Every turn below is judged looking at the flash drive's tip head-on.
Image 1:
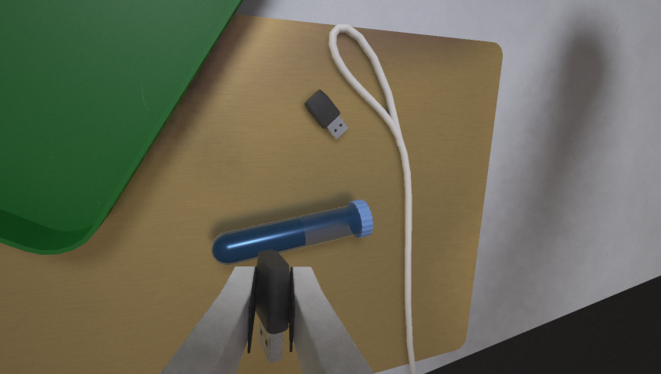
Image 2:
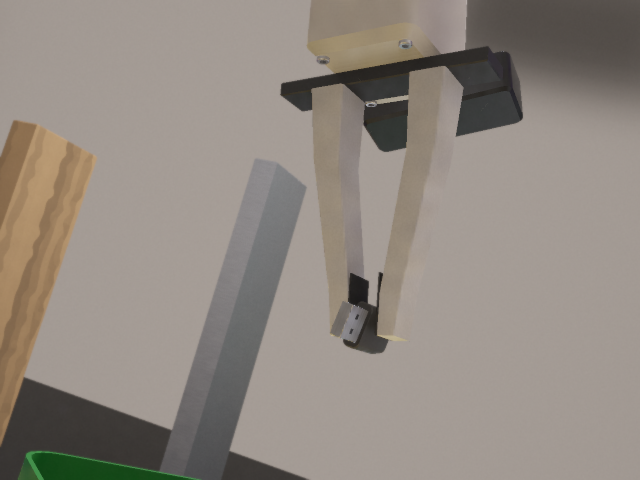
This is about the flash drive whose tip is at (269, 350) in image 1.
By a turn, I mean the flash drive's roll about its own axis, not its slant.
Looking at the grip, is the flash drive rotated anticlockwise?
no

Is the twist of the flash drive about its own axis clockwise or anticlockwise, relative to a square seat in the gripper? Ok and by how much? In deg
21° clockwise
